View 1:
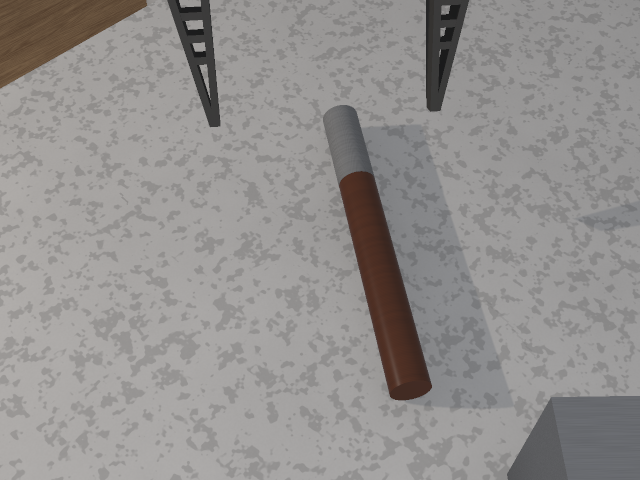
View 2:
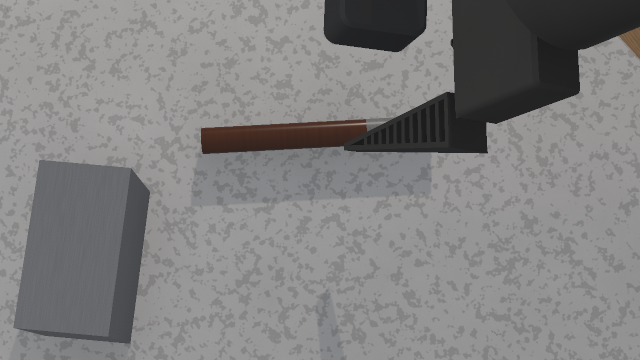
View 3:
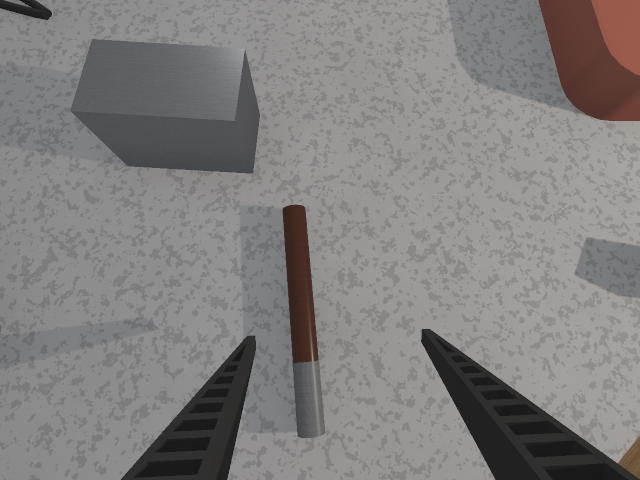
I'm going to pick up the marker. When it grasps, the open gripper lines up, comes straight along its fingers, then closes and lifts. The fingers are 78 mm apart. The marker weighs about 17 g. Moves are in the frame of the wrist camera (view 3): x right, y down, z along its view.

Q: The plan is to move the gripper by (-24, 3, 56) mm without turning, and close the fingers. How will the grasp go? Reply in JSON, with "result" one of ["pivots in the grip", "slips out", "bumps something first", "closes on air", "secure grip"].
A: {"result": "secure grip"}
